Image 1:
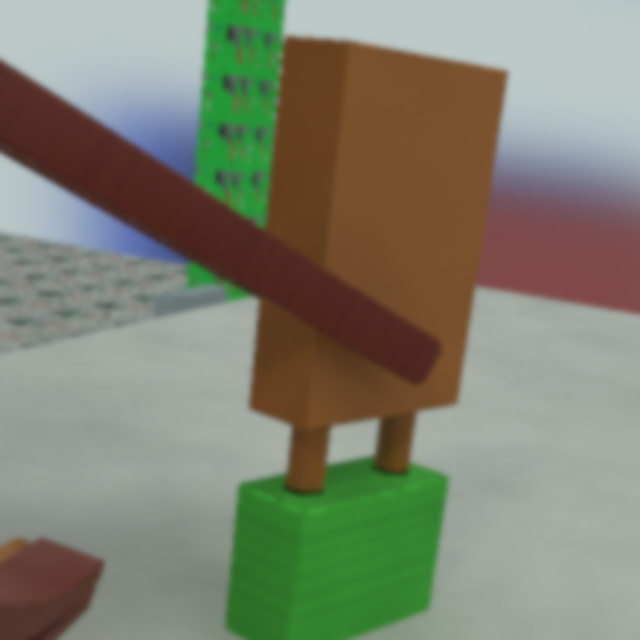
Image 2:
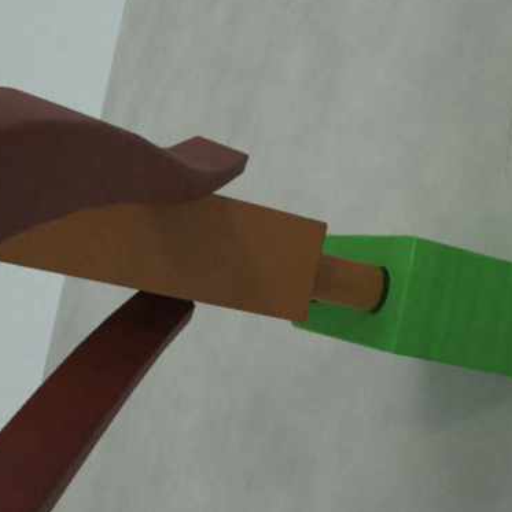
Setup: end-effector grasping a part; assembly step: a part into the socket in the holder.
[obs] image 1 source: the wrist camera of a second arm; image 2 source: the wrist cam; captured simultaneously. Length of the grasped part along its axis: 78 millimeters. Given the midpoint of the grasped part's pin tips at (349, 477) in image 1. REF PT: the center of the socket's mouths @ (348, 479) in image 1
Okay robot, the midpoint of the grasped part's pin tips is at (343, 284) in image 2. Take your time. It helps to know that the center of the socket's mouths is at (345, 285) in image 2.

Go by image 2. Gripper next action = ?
It's lined up and straight, so guide it straight in.
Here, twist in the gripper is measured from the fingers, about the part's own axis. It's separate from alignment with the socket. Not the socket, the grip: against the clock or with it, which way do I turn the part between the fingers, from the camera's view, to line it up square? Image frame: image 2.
with
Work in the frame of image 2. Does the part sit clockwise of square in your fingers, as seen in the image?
No
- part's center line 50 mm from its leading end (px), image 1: (382, 217)
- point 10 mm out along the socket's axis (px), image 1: (355, 430)
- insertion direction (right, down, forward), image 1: [-0.12, 0.94, 0.32]
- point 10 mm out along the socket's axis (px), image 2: (292, 273)
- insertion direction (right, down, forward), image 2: [0.85, 0.26, 0.45]
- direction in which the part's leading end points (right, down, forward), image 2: [0.85, 0.26, 0.45]
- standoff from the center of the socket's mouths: 0.5 mm
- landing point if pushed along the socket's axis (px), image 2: (345, 285)
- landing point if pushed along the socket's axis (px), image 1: (349, 479)
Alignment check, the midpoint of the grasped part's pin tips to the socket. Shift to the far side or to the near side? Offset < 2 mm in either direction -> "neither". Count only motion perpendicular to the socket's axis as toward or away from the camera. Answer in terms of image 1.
neither
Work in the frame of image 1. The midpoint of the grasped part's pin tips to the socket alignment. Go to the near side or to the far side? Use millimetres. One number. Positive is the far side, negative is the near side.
0.1
